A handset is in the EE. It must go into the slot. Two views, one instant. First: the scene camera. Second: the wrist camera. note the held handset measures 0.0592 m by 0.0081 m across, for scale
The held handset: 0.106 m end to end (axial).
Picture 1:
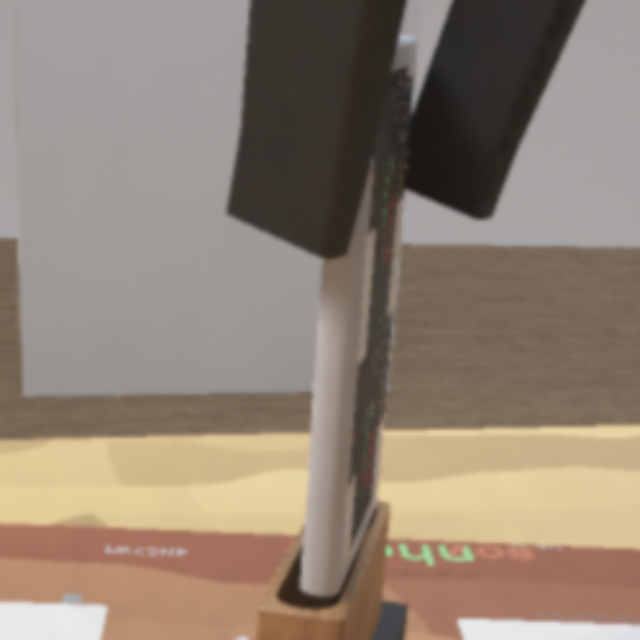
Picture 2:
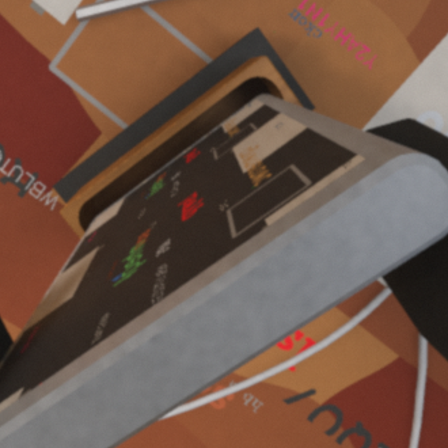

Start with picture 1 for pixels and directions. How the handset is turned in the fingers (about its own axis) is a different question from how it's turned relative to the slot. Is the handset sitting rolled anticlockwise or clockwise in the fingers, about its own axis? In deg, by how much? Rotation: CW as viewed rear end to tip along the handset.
anticlockwise, 20 degrees
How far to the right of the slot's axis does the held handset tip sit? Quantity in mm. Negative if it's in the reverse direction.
2.3
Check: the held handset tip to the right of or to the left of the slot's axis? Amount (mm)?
right, 2.3 mm
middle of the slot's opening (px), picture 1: (330, 549)
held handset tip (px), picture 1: (341, 543)
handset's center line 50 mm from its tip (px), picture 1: (358, 324)
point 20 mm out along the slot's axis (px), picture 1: (337, 465)
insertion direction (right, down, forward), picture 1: [-0.06, 0.92, 0.38]
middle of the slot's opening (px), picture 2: (177, 163)
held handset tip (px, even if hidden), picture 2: (183, 170)
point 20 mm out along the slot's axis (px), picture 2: (175, 176)
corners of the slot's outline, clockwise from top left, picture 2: (70, 213), (262, 67), (292, 109), (100, 250)
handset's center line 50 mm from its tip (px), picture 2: (178, 217)
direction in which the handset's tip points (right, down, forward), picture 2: [0.08, -0.23, 0.97]
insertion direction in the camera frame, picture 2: [0.07, -0.22, 0.97]
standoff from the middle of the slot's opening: 1.6 mm
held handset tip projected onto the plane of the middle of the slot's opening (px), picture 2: (183, 169)
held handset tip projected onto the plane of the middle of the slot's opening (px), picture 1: (341, 550)
